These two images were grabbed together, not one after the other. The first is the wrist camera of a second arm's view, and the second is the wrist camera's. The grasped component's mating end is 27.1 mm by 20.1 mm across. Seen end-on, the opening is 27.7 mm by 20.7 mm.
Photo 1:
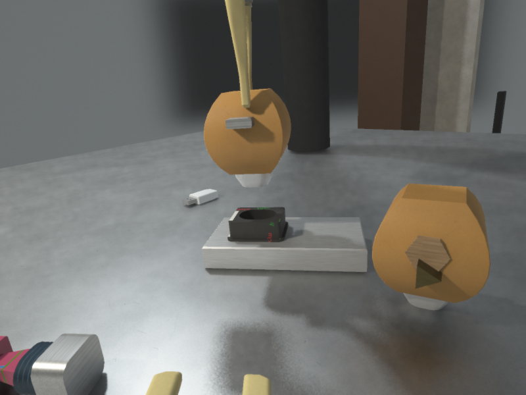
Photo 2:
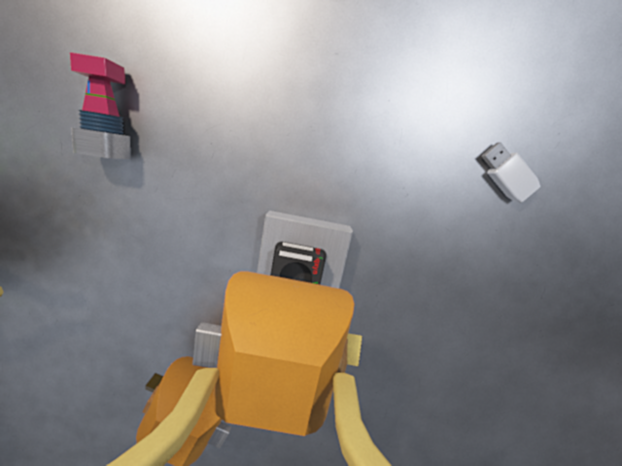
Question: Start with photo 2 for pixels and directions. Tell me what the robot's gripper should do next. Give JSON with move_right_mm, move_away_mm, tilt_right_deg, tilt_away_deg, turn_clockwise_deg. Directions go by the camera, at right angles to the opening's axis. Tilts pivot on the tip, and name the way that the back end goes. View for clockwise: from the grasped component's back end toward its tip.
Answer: {"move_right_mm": 0.2, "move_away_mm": 0.0, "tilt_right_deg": 0, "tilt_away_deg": 0, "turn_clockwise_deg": 0}

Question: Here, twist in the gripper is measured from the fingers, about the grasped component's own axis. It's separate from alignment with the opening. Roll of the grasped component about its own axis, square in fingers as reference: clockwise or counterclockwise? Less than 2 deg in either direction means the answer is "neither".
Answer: Clockwise
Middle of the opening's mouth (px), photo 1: (257, 214)
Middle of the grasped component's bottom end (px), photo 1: (255, 184)
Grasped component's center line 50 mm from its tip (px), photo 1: (249, 113)
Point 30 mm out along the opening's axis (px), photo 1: (254, 175)
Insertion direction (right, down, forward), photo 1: [0.07, 0.95, 0.31]
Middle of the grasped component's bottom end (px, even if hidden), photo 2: (291, 299)
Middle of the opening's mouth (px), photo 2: (294, 282)
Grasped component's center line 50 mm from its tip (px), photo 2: (278, 363)
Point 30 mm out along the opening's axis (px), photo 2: (290, 306)
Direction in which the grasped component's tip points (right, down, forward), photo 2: [0.02, -0.26, 0.97]
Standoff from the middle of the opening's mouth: 23.1 mm
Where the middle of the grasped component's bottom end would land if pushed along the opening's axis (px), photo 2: (294, 282)
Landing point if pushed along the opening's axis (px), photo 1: (257, 214)
